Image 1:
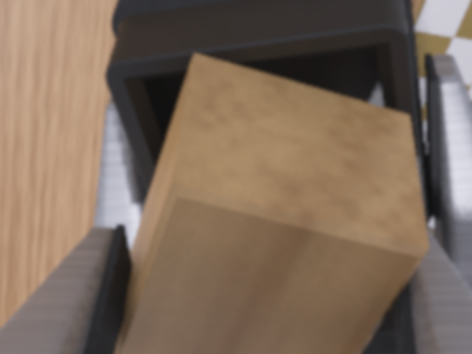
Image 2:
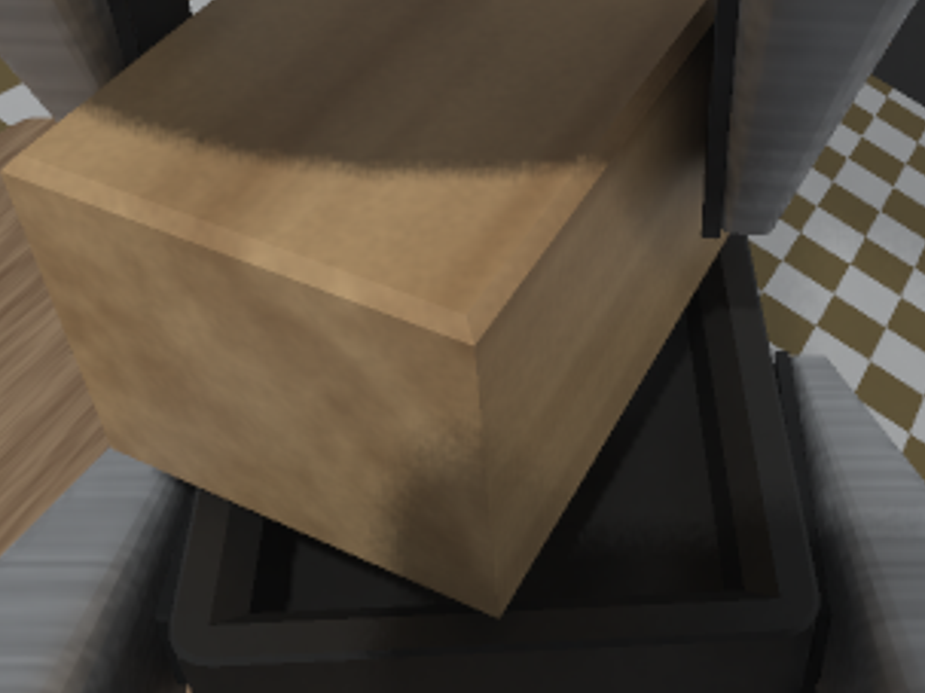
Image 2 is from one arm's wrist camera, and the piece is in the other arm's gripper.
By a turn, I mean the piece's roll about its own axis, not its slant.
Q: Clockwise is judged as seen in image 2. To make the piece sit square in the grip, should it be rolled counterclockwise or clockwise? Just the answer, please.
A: Counterclockwise

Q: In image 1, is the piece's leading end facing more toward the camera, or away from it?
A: Away

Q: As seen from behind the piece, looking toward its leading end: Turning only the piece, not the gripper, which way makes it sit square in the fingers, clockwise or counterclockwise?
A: Counterclockwise

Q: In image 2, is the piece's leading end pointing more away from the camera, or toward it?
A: Away
